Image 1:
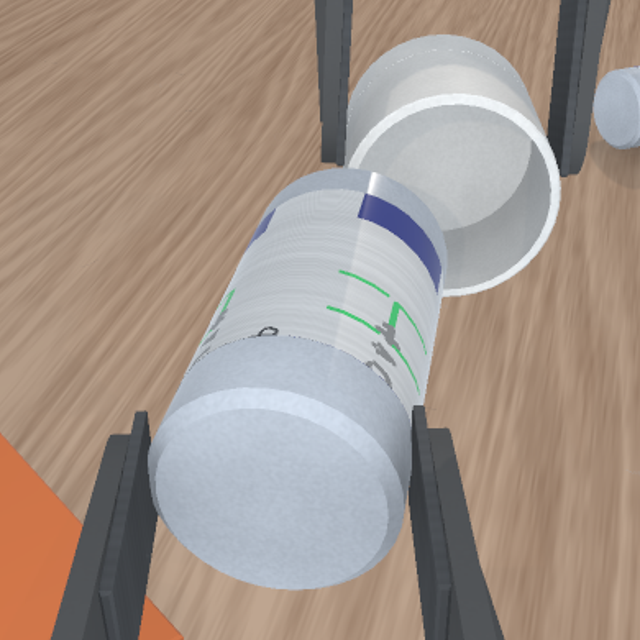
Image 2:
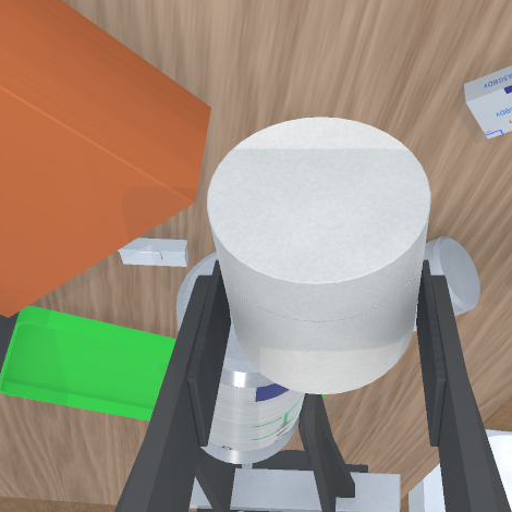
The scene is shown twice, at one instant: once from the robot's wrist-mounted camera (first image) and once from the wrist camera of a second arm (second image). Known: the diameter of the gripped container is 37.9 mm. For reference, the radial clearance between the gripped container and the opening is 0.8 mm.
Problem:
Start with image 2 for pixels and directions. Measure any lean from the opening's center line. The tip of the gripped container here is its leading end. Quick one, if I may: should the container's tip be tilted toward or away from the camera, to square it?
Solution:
Away
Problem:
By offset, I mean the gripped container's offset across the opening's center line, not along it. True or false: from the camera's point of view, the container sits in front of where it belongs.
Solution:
False
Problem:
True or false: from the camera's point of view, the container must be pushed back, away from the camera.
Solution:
False
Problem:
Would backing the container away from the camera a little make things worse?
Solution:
Yes
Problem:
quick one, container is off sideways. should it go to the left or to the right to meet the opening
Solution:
to the right
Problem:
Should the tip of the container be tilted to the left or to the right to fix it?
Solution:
The tip should be tilted to the left.
